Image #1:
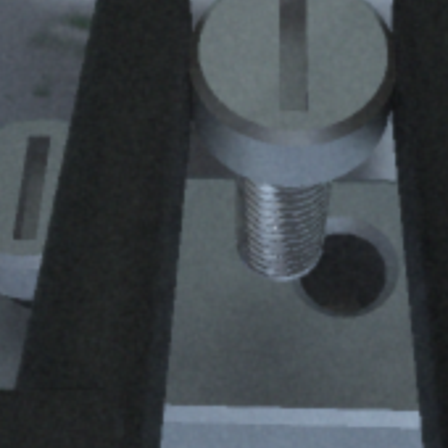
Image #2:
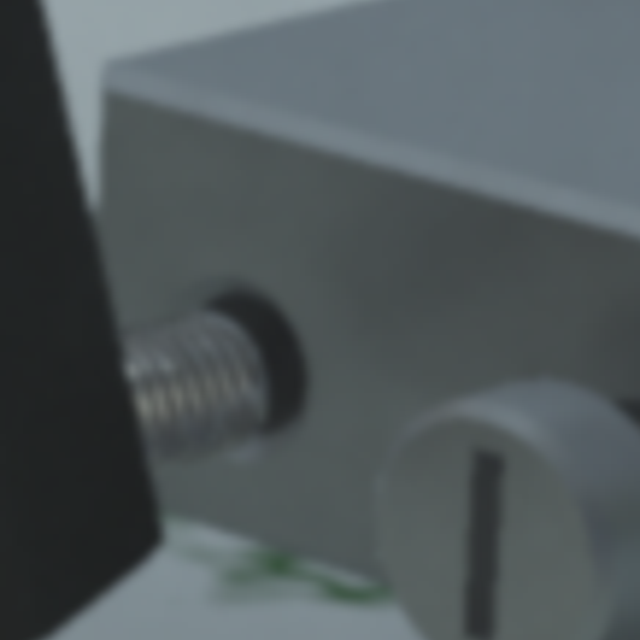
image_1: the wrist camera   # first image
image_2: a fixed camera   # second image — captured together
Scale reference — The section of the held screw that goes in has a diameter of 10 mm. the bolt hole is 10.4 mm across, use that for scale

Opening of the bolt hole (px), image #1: (343, 266)
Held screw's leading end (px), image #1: (279, 242)
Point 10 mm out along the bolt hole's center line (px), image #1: (347, 224)
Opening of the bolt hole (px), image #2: (234, 368)
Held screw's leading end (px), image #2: (214, 382)
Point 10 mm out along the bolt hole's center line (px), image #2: (137, 394)
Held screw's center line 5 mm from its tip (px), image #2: (163, 394)
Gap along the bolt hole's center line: 11 mm
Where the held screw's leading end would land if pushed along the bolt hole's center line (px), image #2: (323, 352)
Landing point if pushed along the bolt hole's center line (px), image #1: (278, 288)

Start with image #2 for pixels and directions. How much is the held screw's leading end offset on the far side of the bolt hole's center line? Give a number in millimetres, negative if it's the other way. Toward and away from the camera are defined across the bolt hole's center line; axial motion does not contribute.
-8
